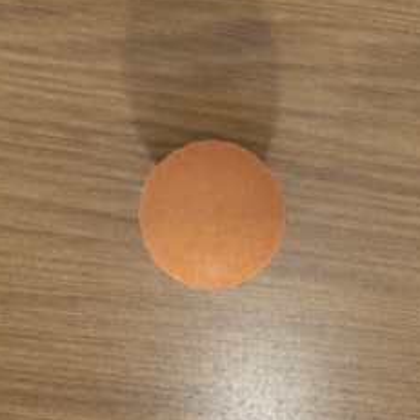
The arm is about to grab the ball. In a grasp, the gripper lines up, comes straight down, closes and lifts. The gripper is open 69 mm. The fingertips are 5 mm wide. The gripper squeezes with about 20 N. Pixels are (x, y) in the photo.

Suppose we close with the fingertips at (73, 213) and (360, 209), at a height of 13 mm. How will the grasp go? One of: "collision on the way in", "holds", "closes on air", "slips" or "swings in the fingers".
holds
